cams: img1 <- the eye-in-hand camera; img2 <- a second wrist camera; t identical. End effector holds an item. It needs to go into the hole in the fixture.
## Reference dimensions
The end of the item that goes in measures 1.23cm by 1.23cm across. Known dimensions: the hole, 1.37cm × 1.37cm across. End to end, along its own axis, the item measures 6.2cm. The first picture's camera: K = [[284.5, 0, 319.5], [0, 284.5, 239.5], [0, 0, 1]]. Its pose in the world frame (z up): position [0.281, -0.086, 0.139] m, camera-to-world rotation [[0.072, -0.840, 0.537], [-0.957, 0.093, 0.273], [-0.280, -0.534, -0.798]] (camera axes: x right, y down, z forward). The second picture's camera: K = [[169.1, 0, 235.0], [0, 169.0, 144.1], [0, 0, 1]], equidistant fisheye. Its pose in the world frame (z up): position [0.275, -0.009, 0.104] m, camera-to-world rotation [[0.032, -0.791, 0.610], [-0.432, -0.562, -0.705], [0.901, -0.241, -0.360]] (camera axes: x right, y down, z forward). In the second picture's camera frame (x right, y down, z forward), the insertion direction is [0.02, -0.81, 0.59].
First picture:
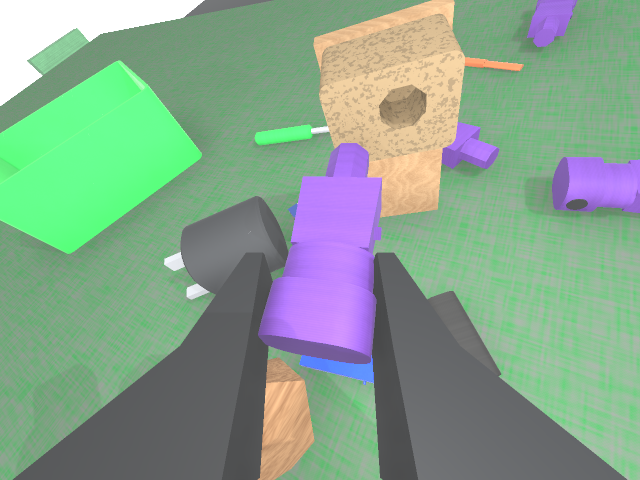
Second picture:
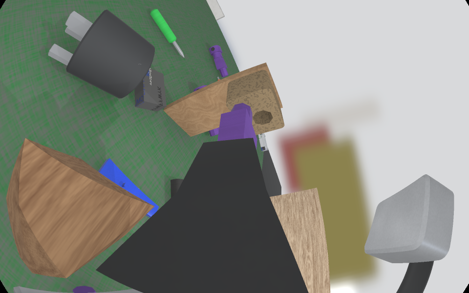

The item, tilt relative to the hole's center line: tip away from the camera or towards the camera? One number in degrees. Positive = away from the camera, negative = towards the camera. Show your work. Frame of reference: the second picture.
Tip at (241, 111)
20 mm back along its center line: (239, 132)
If it were straight, that would be at (241, 136)
The difference has a component of 3.4 px towards the camera
At about 1.18 px/mm, that's 3.4 / 1.18 = 2.9 mm
Its tail end leans asin(2.9 / 20) = 8° that way, so its tip points away from the camera
=> 8

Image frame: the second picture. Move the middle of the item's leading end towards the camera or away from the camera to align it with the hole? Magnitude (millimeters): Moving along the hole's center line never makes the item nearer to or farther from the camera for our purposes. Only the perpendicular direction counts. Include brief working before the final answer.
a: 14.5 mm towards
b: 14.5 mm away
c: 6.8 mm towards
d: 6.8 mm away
The second picture: tip at (241, 111), hole at (262, 117)
The first picture: tip at (350, 157), hole at (402, 108)
Let g be the gap along the axis, d the offset away from the second picture's camera, and s the offset to the right in the second picture
s ≈ -13.7 mm
In the second picture it looks -5.7 mm out along the axis: 0.71 g + 0.7 d + 0.06 s = -5.7
In the first picture it looks -18.9 mm across the axis (right is positive): 0.9 d + 0.43 s = -18.9
Solving: g = 7.4 mm, d = -14.5 mm
=> b
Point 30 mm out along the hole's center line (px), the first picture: (416, 179)
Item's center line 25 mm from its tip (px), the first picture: (338, 218)
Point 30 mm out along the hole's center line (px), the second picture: (266, 153)
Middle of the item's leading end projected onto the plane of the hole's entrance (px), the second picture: (241, 103)
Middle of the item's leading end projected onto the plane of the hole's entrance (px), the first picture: (350, 143)
